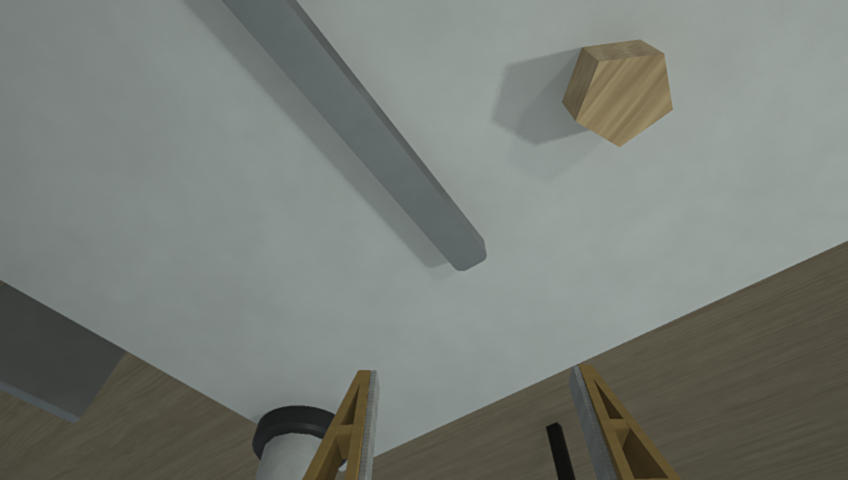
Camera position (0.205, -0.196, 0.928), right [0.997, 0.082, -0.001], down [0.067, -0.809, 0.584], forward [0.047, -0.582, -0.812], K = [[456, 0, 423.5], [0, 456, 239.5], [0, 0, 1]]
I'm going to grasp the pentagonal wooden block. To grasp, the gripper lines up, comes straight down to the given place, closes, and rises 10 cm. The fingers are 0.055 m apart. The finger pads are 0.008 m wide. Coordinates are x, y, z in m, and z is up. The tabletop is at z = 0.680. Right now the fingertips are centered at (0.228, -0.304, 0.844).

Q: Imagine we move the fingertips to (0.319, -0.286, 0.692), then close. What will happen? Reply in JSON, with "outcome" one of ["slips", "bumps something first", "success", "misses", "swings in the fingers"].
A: {"outcome": "slips"}

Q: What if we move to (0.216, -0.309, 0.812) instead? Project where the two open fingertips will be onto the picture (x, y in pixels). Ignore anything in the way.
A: (351, 311) and (507, 306)

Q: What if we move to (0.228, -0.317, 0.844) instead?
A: (377, 406) and (558, 402)

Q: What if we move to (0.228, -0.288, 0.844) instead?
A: (380, 341) and (586, 336)

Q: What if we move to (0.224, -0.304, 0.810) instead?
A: (376, 297) and (534, 293)
